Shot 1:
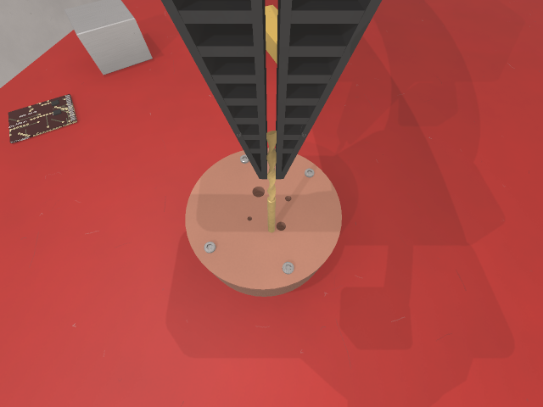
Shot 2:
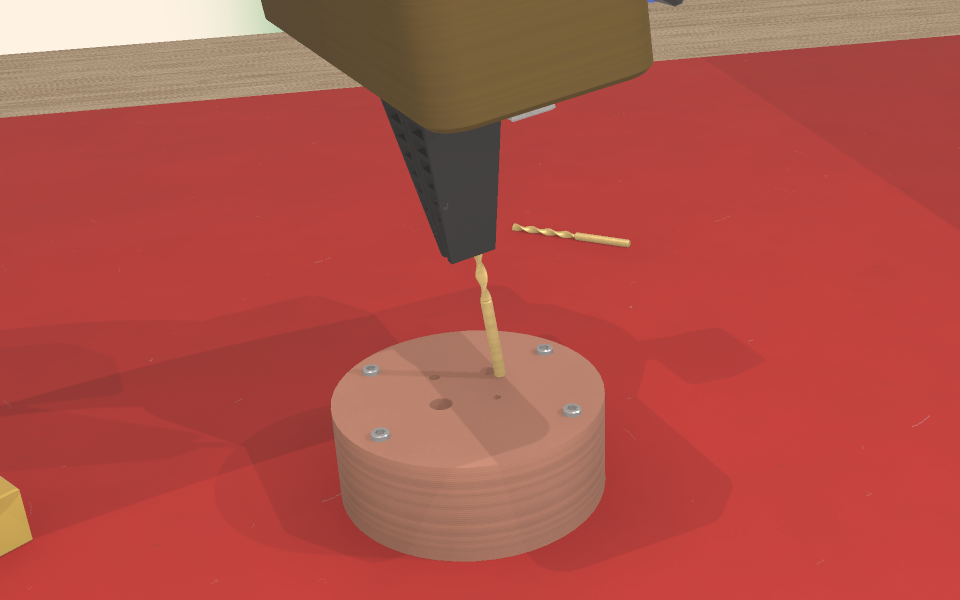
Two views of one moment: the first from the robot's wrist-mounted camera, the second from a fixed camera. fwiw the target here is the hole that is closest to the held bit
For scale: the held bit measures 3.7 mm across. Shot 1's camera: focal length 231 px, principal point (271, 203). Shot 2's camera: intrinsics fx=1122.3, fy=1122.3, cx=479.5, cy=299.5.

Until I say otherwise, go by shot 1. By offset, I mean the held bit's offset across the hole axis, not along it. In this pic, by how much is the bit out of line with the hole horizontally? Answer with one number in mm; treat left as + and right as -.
+5.0 mm
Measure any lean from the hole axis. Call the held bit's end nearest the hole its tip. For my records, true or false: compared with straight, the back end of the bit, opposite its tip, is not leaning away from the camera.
False
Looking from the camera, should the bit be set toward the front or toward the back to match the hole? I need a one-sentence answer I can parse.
It should be set toward the back.
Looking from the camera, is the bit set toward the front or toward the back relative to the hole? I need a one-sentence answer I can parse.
It is set toward the front.
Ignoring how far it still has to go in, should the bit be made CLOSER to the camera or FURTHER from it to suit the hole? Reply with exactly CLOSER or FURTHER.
FURTHER
